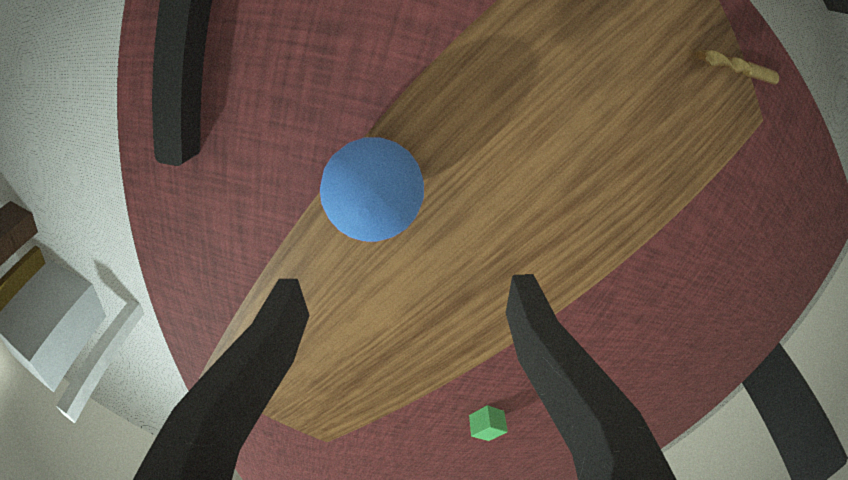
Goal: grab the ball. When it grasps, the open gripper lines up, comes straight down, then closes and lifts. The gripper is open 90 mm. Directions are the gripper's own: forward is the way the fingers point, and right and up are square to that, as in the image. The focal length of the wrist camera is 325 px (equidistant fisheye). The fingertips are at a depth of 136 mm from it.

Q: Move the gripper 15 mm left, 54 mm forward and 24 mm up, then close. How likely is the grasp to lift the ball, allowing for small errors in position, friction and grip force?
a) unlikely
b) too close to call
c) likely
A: b

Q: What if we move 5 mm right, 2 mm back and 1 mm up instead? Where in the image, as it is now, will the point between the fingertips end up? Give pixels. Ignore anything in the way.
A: (414, 299)

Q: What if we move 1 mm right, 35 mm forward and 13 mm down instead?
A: (410, 272)

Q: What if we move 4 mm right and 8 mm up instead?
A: (413, 284)

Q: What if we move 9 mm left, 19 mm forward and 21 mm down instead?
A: (389, 304)
